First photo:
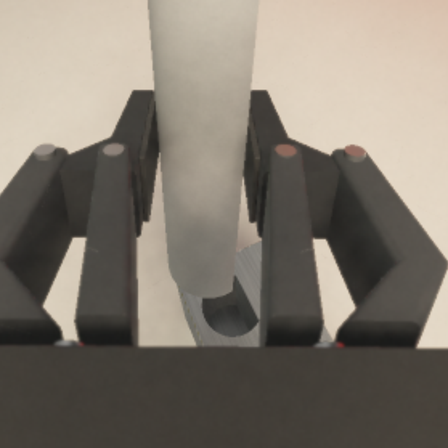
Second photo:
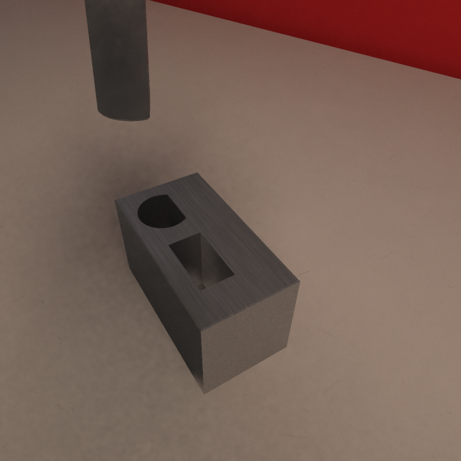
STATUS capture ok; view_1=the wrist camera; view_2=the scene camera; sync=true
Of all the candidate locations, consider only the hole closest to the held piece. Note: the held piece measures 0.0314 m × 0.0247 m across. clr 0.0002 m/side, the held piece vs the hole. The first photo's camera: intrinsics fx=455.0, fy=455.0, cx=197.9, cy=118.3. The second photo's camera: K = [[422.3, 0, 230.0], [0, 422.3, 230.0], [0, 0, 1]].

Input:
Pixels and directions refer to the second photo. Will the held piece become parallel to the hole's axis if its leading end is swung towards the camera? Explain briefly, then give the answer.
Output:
If it were straight, the held piece would be seen about 63° from end-on
It's seen about 71° from end-on
Its back end leans 71 - 63 = 8° away from the camera, so its leading end points towards the camera
Answer: No

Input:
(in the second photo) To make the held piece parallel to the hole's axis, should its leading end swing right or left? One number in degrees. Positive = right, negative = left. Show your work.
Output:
Leading end at (131, 110)
30 mm back along its center line: (126, 44)
If it were straight, that would be at (121, 47)
The difference has a component of 5.1 px right
At about 2.31 px/mm, that's 5.1 / 2.31 = 2.2 mm
Its back end leans asin(2.2 / 30) = 4° that way, so its leading end points left
Answer: 4

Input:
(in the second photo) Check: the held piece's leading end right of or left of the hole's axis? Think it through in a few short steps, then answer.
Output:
Leading end at (131, 110), hole at (163, 210)
Gap along the axis ≈ 72.2 mm
Pushed straight in, it lands at (148, 220)
Its miss has a component of 16.1 px left
Scale that way ≈ 1.66 px/mm
Offset = 16.1 / 1.66 = 9.7 mm
Answer: Left

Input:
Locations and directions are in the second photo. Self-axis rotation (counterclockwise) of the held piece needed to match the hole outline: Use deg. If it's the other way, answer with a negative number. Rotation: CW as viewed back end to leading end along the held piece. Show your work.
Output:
Across its leading end, its midline runs from (107, 110) to (154, 110)
Matched to the hole, that would run from (109, 113) to (152, 107)
So it's rolled about 24° clockwise
Answer: 24

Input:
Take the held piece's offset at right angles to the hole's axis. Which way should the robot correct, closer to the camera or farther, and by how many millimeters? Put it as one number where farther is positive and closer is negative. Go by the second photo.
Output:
+7.2 mm
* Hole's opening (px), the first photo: (231, 304)
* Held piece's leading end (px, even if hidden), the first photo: (208, 261)
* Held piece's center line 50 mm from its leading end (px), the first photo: (210, 176)
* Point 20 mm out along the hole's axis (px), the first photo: (231, 290)
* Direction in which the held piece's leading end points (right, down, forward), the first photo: [0.00, 0.76, 0.65]
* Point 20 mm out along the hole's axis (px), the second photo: (160, 184)
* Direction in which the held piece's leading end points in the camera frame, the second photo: [-0.06, 0.82, 0.57]
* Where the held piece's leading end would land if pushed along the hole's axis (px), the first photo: (214, 320)

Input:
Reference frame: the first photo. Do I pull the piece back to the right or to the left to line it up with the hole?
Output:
right

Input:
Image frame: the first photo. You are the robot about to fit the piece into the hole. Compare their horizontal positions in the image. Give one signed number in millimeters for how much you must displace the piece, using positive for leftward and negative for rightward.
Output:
-9.4 mm
